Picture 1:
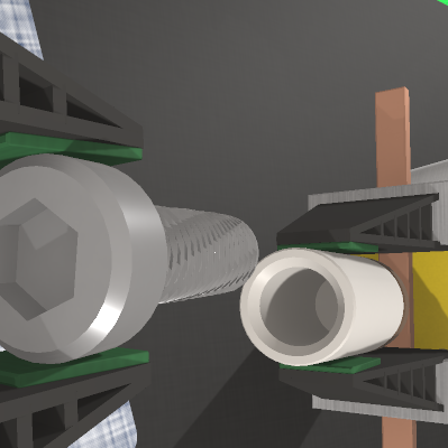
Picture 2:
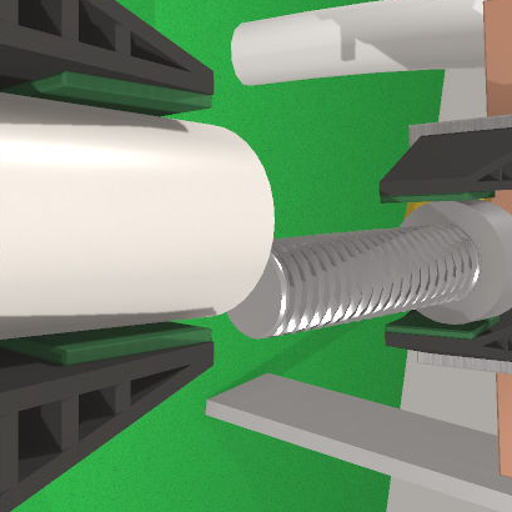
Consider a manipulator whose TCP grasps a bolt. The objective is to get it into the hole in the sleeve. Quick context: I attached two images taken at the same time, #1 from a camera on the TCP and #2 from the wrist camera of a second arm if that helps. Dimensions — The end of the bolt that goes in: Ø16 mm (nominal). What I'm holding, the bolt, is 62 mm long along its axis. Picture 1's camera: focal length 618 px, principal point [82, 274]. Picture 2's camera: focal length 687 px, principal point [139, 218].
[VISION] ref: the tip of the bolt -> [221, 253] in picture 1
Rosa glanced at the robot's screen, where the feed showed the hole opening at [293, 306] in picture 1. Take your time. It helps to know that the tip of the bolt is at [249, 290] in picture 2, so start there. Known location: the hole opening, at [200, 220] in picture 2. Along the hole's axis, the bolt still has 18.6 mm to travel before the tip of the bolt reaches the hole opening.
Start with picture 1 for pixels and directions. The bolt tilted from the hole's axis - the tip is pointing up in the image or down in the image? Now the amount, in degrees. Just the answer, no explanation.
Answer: up, 3.6°
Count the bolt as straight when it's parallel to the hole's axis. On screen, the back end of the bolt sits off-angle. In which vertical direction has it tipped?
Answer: Down
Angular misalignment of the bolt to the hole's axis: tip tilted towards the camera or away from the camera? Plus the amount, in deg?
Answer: away, 8.1°
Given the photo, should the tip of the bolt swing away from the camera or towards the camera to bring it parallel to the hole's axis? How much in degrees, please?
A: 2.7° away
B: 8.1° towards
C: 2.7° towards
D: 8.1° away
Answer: B
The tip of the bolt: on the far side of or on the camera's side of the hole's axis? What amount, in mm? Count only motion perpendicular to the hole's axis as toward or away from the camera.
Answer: far side, 8 mm
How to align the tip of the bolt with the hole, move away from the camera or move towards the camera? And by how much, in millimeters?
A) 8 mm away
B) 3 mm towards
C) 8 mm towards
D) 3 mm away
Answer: C
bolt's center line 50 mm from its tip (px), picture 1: [87, 257]
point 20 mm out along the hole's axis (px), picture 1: [252, 308]
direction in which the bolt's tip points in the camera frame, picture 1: [0.54, -0.04, 0.84]
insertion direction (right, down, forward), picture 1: [0.65, 0.03, 0.76]
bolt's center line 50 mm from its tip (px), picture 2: [439, 263]
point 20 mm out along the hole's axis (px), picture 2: [292, 222]
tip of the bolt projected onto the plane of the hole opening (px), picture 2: [163, 297]
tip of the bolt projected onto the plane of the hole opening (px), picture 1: [261, 257]
